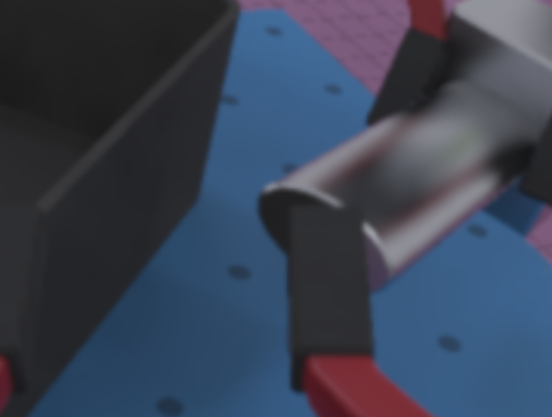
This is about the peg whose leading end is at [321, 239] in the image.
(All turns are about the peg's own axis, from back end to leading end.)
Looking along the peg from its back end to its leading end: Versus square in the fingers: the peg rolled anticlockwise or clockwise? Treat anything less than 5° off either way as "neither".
Anticlockwise
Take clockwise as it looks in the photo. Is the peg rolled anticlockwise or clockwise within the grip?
Clockwise
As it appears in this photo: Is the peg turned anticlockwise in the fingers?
No
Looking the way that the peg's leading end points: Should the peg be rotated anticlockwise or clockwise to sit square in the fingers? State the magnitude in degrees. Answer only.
9° clockwise
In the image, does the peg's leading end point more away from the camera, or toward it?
Toward
